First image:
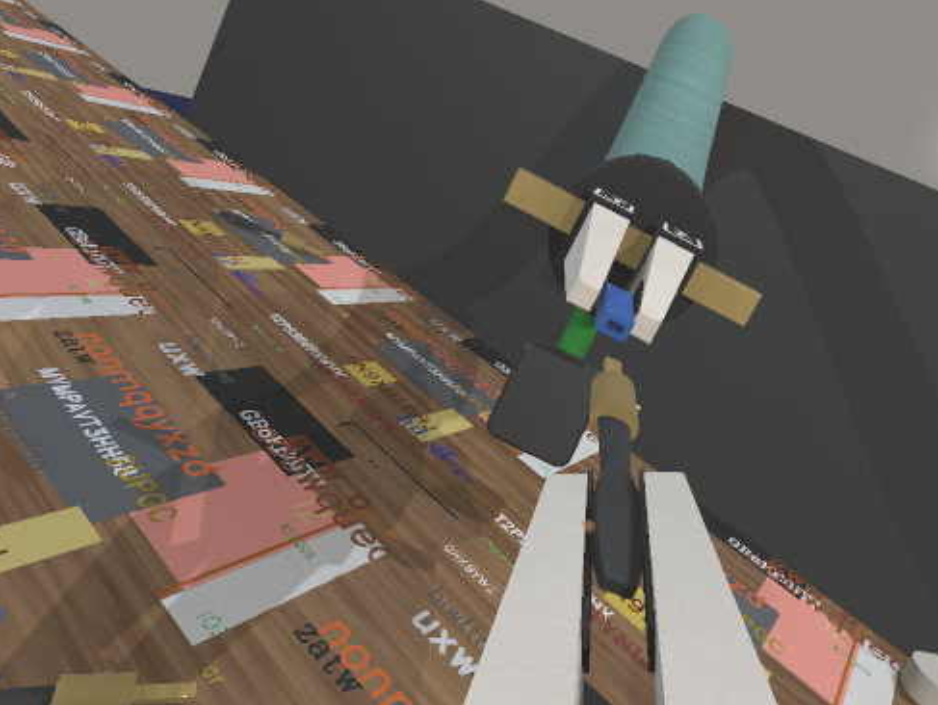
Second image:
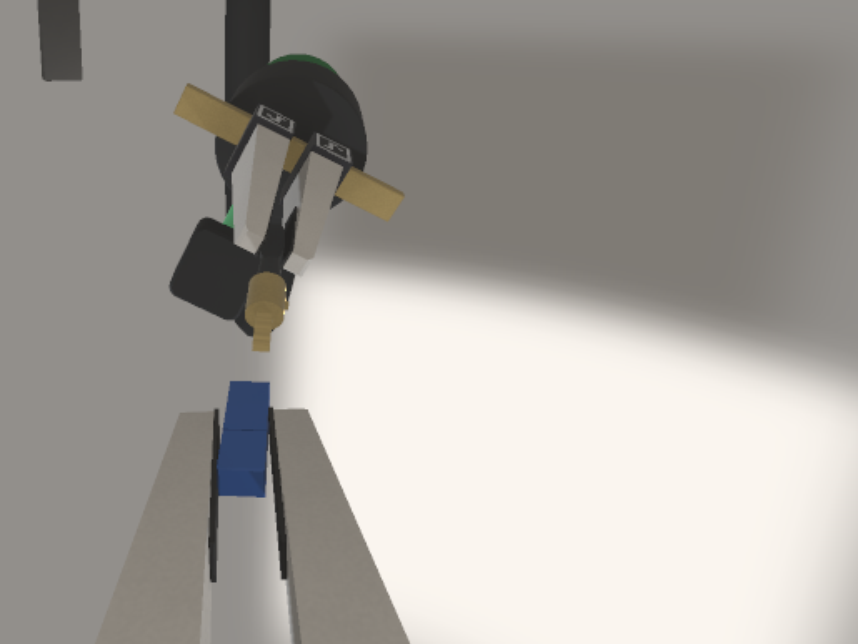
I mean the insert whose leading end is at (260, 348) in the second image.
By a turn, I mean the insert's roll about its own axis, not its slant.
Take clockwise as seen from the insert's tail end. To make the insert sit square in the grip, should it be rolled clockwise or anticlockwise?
Anticlockwise
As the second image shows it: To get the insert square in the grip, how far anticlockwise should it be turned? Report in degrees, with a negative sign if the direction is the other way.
-24
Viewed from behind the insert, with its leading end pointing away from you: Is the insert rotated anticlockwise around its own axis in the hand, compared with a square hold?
No
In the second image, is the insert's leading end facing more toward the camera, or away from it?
Toward
